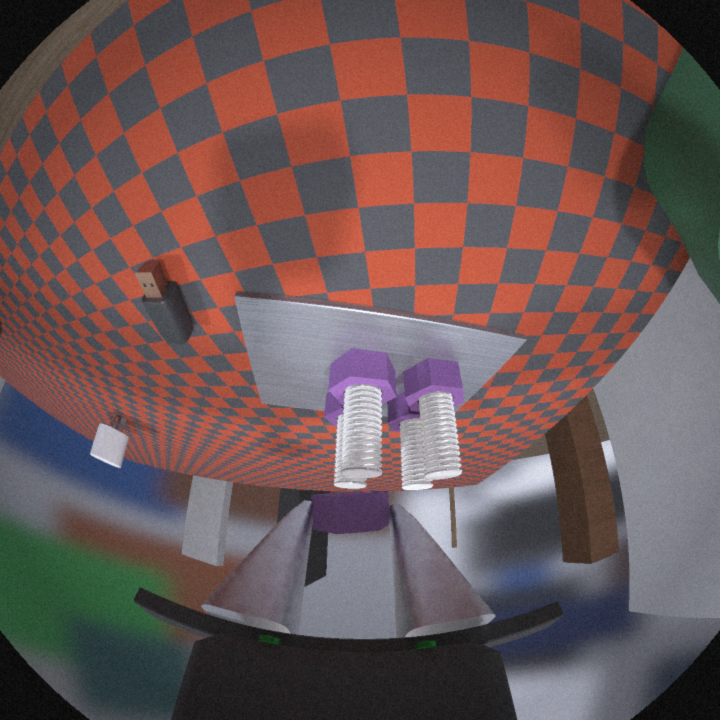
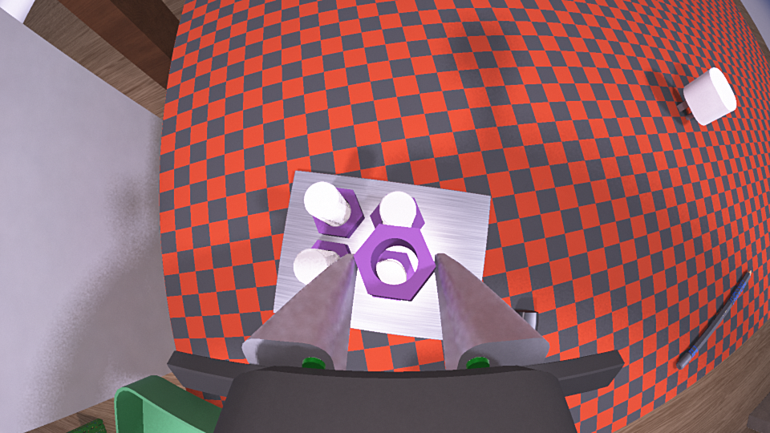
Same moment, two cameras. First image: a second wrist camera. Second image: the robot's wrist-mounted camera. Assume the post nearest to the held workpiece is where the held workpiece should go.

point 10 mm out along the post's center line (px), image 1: (360, 500)
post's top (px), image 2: (388, 278)
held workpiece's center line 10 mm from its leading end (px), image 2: (395, 262)
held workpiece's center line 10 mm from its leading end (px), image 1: (352, 518)
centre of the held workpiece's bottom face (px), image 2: (397, 266)
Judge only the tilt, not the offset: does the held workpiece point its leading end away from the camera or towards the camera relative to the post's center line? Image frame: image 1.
towards
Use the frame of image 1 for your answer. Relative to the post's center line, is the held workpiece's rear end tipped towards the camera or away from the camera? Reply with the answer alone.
away
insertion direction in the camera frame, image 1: [0.02, -0.82, 0.57]
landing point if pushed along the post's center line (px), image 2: (397, 266)
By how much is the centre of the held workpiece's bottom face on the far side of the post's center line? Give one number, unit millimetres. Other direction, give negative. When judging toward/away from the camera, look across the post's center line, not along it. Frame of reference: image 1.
+5.0
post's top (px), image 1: (361, 474)
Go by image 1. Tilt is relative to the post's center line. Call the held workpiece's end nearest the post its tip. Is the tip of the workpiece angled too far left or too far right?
Too far left
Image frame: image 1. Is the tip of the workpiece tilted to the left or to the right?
The tip is tilted to the left.
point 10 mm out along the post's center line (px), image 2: (387, 280)
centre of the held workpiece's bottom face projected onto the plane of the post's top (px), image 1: (351, 476)
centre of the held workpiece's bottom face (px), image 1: (350, 493)
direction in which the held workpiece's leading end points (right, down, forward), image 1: [-0.06, -0.90, 0.42]
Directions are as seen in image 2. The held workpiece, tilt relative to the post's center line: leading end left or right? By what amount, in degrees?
right, 5 deg
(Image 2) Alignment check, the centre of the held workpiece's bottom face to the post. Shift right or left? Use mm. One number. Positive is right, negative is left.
-3.8
